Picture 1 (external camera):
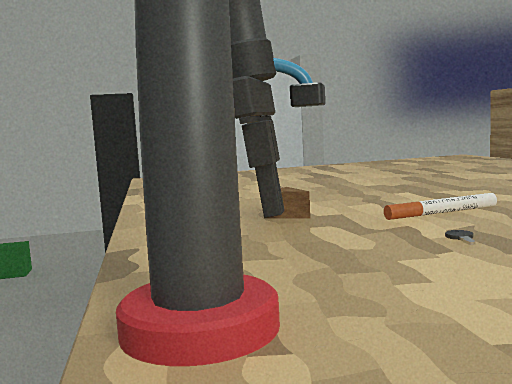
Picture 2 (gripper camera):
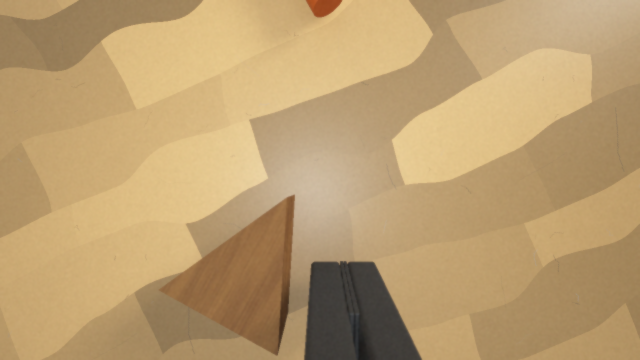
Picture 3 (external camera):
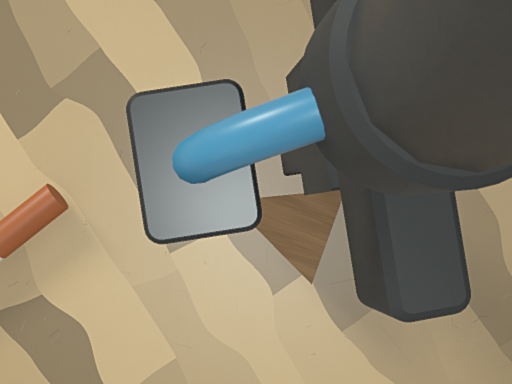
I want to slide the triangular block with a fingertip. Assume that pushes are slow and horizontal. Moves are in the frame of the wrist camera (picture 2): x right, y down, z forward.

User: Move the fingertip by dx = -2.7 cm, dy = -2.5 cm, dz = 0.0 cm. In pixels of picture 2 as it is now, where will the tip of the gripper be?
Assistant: (279, 225)

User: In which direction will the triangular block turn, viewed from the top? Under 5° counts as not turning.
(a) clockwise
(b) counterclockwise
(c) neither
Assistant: b
